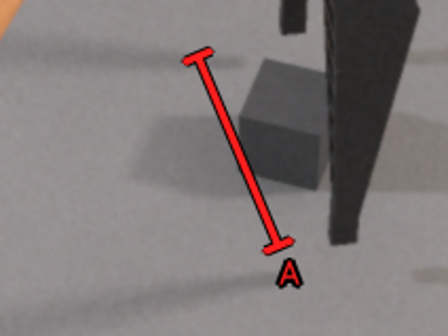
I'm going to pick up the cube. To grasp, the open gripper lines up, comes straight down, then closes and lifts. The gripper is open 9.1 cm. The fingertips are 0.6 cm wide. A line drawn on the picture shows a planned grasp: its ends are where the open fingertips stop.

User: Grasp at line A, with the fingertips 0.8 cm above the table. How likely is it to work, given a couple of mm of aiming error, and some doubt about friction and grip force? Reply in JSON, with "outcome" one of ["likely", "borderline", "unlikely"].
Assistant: {"outcome": "unlikely"}
